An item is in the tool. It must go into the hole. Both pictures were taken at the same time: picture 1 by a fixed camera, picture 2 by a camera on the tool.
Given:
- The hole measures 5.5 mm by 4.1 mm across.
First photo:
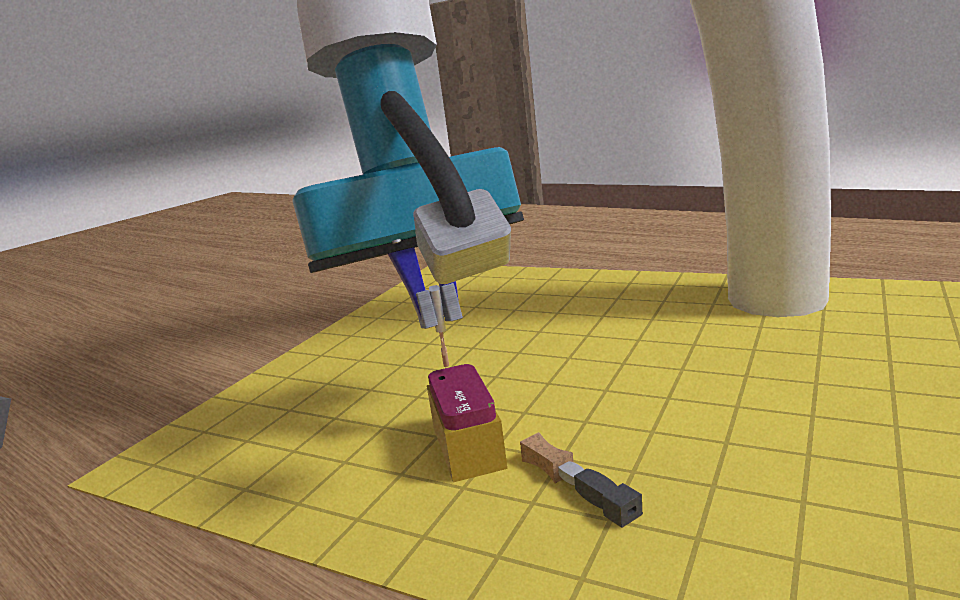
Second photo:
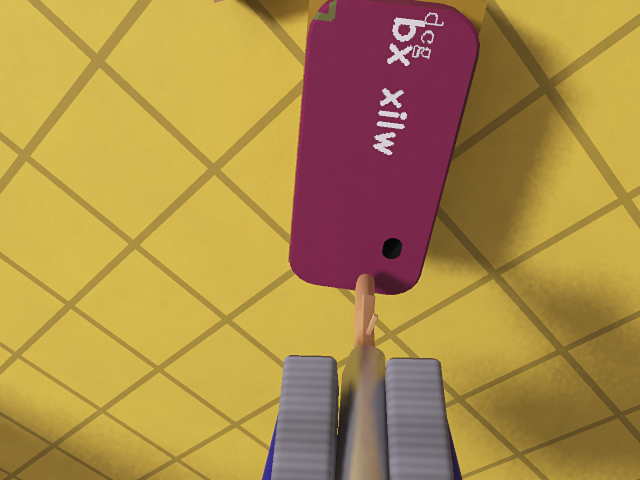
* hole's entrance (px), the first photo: (441, 378)
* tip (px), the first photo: (446, 365)
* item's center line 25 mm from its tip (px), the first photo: (440, 328)
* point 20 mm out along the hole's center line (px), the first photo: (437, 348)
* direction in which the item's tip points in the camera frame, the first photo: [0.12, 0.93, 0.34]
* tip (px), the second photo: (365, 282)
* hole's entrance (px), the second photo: (392, 248)
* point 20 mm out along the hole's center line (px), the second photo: (395, 308)
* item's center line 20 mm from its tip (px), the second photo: (363, 348)
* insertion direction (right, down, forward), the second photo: [0.10, -0.53, 0.84]
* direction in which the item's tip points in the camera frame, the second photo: [0.10, -0.53, 0.84]
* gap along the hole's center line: 4.3 mm
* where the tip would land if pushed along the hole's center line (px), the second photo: (365, 271)
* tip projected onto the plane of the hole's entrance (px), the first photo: (447, 371)
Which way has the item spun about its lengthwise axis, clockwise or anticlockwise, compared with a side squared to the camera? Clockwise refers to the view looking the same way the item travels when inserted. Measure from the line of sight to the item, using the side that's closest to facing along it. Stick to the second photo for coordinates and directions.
clockwise
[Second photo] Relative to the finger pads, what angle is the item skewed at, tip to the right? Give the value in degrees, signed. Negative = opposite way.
+1
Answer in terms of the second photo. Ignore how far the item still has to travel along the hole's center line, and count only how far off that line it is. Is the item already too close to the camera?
No
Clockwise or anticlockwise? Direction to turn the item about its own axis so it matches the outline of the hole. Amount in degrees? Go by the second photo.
8 degrees anticlockwise
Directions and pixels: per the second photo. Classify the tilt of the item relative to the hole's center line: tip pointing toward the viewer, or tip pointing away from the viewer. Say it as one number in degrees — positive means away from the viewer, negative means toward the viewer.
0
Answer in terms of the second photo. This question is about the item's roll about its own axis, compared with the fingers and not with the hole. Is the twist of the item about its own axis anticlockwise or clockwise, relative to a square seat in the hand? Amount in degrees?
16 degrees clockwise
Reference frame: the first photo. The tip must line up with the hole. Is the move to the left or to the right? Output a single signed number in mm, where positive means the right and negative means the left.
-3.9
